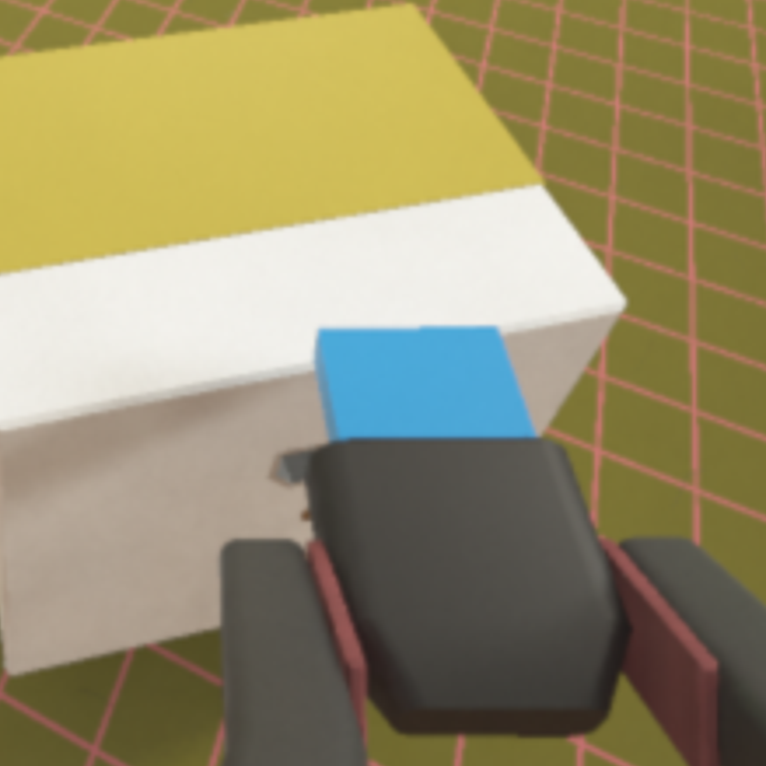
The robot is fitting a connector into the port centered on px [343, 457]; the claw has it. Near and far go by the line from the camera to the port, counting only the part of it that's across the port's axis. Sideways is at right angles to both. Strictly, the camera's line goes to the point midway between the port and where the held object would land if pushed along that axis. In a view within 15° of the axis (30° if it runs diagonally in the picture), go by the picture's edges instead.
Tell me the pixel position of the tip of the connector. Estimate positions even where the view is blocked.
(400, 348)
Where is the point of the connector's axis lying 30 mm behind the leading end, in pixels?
(481, 655)
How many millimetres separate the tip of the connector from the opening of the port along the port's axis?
4.2 mm
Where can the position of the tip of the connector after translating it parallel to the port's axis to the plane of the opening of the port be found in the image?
(383, 315)
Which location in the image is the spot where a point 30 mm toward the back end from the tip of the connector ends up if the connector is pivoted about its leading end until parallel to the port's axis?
(553, 647)
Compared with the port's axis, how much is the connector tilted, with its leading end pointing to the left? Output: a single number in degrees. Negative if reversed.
-12
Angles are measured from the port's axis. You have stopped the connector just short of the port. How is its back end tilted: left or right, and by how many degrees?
Left, 12°
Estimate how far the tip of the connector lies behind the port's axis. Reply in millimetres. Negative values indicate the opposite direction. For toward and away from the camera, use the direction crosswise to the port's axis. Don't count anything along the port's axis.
-34.1
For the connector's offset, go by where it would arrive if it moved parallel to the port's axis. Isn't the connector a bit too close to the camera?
Yes
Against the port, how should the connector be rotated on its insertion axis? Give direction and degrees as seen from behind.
Clockwise 4°
